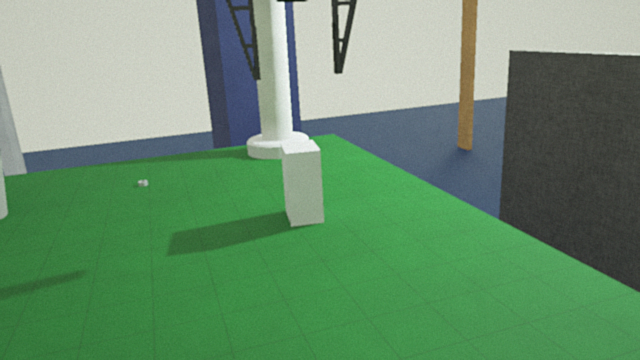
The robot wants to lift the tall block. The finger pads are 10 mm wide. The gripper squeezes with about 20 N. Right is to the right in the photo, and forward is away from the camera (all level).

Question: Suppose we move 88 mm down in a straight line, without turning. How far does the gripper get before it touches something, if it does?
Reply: All the way
